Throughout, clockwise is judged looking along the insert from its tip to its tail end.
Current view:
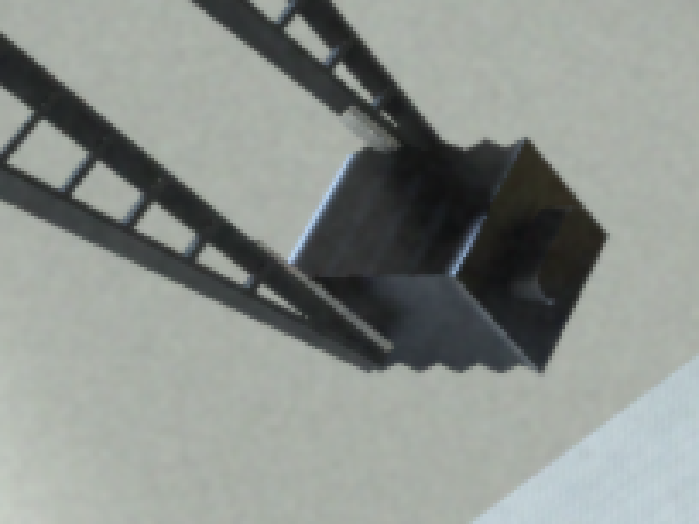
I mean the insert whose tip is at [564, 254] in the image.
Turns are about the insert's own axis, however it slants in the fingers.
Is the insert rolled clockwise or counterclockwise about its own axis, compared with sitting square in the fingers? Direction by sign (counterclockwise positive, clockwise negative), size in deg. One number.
+5
